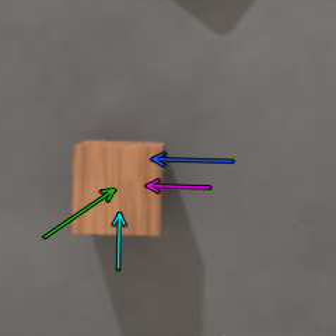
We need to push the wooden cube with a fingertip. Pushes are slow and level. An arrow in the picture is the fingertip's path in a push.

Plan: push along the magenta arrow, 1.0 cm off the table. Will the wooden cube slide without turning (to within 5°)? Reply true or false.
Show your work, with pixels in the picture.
The push goes from [209, 187] to [147, 185].
In the picture, it goes mostly left.
The center of mass is at [120, 184].
The push's line passes through the center of mass.
Pushing left, through the center of mass, slides it with almost no turn.
Answer: true
